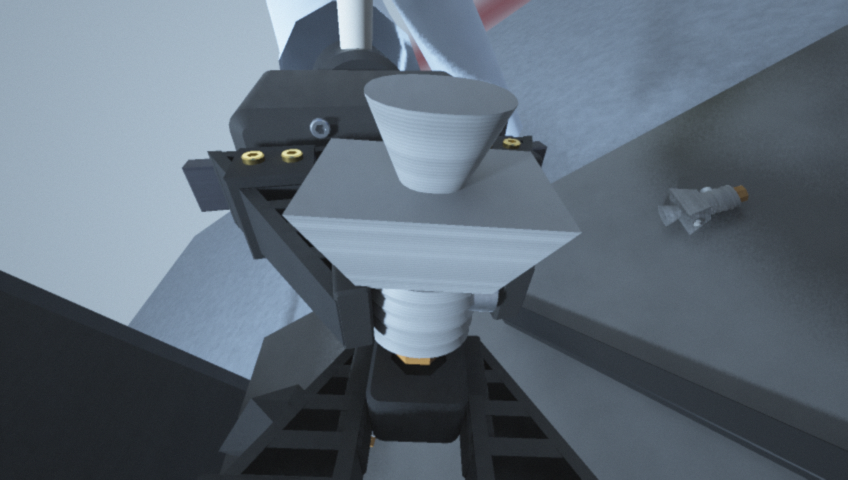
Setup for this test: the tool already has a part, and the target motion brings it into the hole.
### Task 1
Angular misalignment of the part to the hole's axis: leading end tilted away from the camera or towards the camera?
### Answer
Away

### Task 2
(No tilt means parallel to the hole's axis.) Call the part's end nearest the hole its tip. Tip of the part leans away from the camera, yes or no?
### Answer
Yes

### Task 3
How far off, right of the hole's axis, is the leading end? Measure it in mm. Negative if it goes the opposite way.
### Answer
-0.4

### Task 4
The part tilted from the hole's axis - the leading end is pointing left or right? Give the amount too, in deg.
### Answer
Left, 2°
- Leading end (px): [417, 340]
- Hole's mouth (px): [419, 349]
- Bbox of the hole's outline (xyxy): [391, 326, 446, 375]
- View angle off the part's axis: 33°
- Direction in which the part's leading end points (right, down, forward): [-0.07, 0.78, 0.63]
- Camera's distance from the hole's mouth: 7.2 cm
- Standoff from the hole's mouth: 3.5 mm
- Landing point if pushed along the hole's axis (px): [417, 350]
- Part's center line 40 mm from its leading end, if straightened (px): [423, 158]
